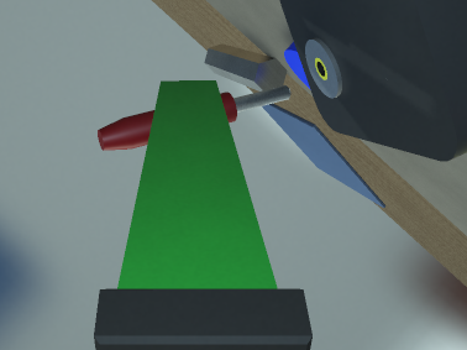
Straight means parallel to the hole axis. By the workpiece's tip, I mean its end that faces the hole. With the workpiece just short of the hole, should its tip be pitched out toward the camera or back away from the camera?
Out toward the camera
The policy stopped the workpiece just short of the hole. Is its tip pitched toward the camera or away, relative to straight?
Its tip is pitched away from the camera.
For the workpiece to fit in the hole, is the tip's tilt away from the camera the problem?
Yes
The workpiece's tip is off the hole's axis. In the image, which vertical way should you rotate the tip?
Up
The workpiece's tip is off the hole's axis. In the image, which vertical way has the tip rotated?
Down
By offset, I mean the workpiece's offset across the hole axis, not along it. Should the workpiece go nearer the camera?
No
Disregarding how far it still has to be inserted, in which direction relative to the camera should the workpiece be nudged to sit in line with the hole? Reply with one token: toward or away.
away
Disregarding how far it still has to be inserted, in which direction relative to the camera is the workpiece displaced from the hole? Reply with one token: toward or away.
toward
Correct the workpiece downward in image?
No
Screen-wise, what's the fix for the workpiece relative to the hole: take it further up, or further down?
Take it further up on the screen.
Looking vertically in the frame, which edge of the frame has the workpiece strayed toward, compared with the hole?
The bottom edge
